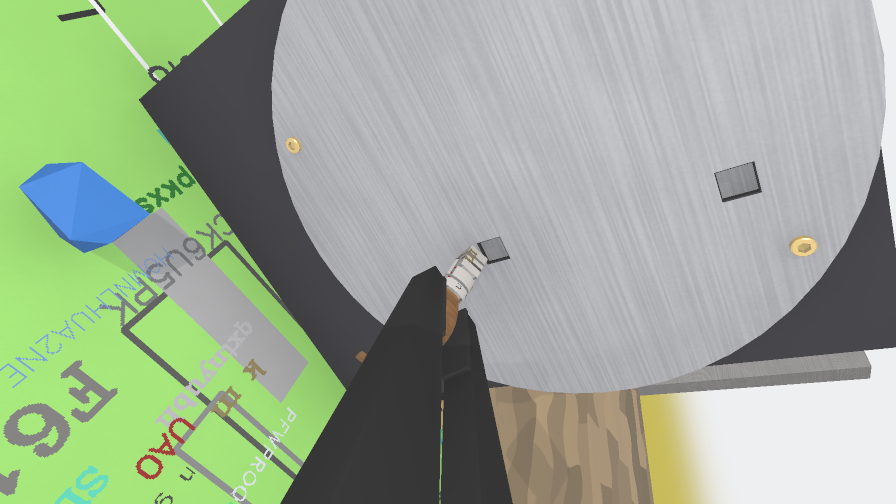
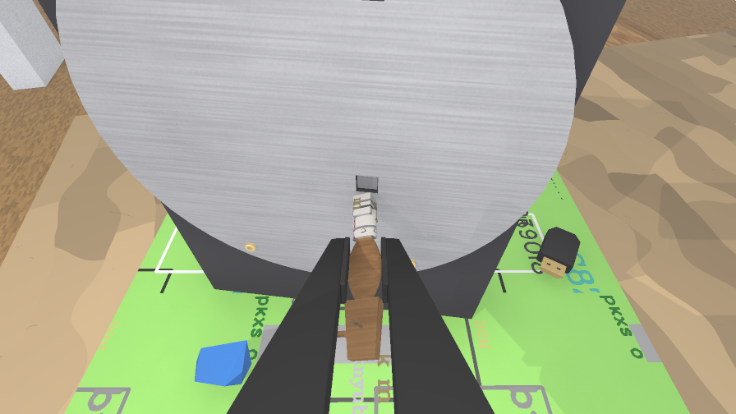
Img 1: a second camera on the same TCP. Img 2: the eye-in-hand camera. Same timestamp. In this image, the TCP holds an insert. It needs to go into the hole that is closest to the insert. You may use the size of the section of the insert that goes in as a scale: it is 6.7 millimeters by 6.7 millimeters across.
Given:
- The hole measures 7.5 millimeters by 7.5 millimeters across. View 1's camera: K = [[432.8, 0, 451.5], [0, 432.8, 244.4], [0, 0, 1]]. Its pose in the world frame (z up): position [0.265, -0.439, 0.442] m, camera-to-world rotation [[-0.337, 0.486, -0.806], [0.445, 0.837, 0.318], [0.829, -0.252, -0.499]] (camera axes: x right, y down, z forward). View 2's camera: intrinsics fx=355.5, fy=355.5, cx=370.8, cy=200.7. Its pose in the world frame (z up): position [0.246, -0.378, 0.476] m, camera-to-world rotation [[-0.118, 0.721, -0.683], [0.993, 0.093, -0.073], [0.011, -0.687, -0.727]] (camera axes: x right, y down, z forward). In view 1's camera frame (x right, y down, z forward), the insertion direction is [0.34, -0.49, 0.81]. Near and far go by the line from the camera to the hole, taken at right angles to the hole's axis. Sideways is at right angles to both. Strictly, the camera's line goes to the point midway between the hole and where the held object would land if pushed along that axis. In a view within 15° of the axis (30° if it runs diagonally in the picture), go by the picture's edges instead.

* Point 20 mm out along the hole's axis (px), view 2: (359, 226)
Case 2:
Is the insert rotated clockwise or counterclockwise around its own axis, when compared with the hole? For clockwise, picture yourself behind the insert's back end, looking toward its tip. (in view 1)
Counterclockwise
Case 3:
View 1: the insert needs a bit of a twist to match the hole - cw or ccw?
cw
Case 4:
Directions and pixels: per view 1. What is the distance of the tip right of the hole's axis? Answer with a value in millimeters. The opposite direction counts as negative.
-4
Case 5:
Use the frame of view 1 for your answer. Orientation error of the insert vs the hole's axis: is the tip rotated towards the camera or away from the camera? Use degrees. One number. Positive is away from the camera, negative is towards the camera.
-13
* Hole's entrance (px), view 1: (493, 250)
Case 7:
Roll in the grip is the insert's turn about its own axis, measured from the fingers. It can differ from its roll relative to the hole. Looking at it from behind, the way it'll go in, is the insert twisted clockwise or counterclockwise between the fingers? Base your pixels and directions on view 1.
counterclockwise
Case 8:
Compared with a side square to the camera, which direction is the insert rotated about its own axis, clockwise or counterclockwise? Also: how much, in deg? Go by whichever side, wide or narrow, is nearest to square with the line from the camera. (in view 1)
15° clockwise
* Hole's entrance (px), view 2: (366, 184)
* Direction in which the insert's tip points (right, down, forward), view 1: [0.43, -0.62, 0.66]
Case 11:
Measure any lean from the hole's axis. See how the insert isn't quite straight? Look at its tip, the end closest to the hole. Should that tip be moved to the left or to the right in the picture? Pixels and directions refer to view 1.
Left
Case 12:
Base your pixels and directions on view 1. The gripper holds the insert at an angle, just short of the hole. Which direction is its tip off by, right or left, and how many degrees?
Right, 2 degrees
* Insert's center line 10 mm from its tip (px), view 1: (460, 277)
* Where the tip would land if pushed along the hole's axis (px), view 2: (365, 196)
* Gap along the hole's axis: 1 mm
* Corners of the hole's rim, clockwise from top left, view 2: (356, 175), (377, 177), (376, 192), (356, 190)
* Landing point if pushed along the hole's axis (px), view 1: (475, 254)
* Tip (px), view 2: (365, 198)
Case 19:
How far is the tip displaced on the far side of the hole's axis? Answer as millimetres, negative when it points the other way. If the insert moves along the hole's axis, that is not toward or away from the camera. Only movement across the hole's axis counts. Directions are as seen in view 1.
+5
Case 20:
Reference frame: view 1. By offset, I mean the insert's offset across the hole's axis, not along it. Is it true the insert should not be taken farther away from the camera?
Yes
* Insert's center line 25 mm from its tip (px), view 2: (364, 260)
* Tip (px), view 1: (474, 256)
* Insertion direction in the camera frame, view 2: [0.12, -0.72, 0.68]
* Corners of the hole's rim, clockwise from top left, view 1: (477, 243), (499, 237), (509, 258), (488, 263)
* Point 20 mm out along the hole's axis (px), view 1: (474, 287)
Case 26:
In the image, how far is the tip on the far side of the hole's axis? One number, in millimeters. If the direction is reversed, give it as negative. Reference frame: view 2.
+6
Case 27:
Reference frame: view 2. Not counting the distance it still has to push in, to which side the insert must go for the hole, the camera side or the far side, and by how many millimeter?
To the camera side, 6 mm.
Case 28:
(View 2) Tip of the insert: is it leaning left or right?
Left.
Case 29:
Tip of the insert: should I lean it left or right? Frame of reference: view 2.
Right.
